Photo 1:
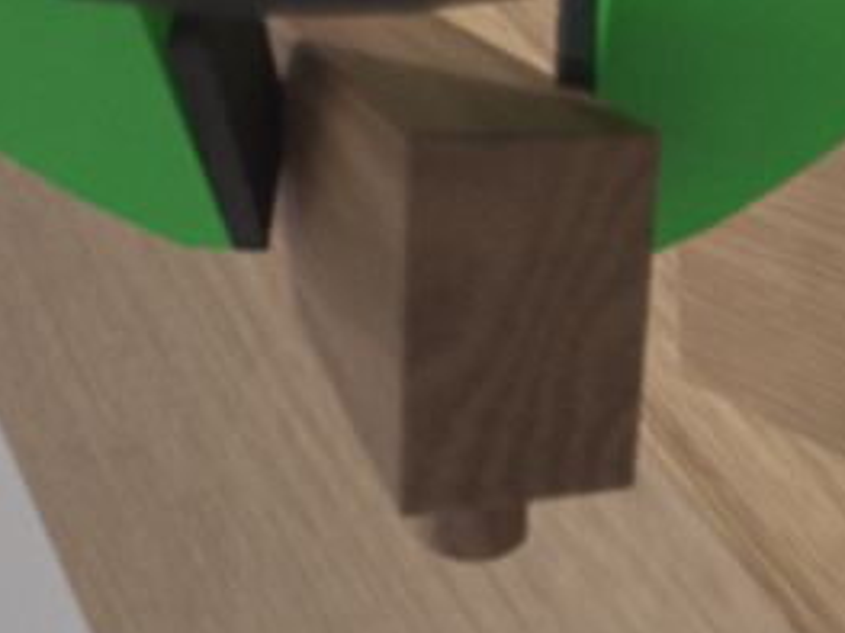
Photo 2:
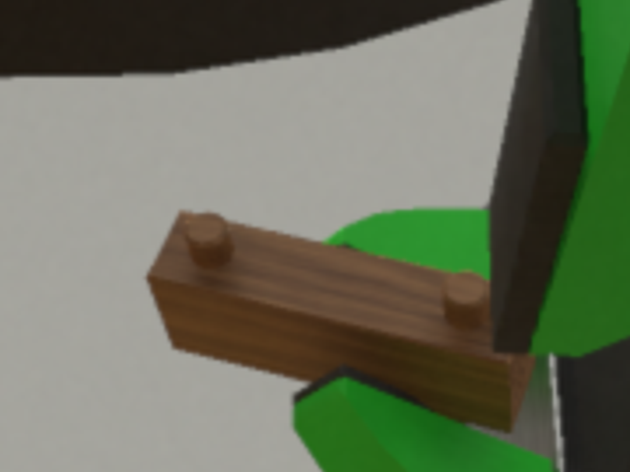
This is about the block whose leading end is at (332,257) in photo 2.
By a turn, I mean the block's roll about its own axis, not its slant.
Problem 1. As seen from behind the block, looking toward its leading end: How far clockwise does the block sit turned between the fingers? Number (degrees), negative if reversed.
-19.8
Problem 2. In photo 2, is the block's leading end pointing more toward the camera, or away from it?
Toward
